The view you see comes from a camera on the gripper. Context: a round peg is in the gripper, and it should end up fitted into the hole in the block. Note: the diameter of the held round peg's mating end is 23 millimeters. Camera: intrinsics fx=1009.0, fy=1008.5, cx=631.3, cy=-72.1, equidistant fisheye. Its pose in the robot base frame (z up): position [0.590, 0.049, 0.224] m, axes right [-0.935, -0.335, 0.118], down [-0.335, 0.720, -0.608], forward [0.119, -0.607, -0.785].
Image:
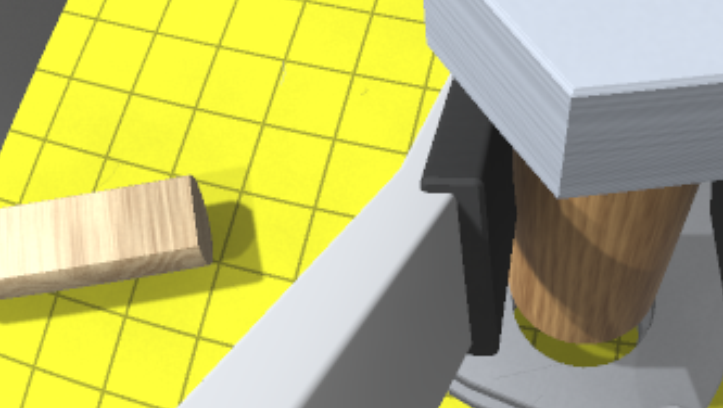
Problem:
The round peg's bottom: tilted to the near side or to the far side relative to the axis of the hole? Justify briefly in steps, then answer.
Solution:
If it were straight, the round peg would be seen about 18° from end-on
It's seen about 22° from end-on
Its back end leans 22 - 18 = 4° to the far side, so its bottom points to the near side
So: near side

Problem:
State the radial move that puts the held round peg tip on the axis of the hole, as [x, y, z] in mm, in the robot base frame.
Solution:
[-1.0, 0.2, 0.0]

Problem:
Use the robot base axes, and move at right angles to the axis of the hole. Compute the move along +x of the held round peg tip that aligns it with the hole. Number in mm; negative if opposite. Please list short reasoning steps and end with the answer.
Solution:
Move right ≈ 1.0 mm, along [-0.99, -0.13, 0.00]
Move to the far side ≈ -0.3 mm, along [0.13, -0.99, 0.00]
x: 1.0 × -0.99 + -0.3 × 0.13 = -1.0 mm
So: -1.0

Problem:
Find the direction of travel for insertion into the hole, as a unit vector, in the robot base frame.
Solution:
[0.00, 0.00, -1.00]

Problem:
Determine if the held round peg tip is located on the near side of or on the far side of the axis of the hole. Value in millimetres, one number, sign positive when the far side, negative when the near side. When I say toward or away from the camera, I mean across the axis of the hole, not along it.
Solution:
0.3

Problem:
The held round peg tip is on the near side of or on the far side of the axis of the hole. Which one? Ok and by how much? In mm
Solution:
0.3 mm to the far side
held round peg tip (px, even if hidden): (582, 278)
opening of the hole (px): (583, 298)
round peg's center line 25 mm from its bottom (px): (596, 209)
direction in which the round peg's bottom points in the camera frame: [-0.12, 0.66, 0.74]
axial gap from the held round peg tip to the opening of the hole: 9.0 mm
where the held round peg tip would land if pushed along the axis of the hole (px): (578, 294)
